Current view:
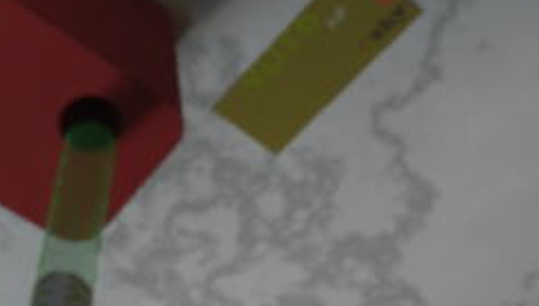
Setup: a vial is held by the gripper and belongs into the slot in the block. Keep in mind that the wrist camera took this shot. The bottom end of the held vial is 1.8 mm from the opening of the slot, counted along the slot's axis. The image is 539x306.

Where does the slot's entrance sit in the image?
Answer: [90, 123]
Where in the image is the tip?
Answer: [90, 141]
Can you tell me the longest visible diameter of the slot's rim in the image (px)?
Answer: 59
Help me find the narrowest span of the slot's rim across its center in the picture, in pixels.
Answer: 52
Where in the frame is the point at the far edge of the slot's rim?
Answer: [89, 149]
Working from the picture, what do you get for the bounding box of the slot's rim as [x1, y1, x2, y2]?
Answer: [61, 96, 120, 149]
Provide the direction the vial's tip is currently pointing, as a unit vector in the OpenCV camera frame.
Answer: [0.07, -0.65, 0.76]
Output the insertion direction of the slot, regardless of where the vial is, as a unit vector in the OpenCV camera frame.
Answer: [0.00, -0.63, 0.78]
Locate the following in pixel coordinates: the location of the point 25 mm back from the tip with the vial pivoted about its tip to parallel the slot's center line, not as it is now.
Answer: [87, 202]
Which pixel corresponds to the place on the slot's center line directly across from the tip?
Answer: [90, 127]
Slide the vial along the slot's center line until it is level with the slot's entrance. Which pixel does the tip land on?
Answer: [91, 137]
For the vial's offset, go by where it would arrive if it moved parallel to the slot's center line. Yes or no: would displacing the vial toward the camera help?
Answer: Yes
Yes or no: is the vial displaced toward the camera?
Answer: No
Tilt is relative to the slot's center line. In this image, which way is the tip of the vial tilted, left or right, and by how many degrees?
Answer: Right, 4 degrees
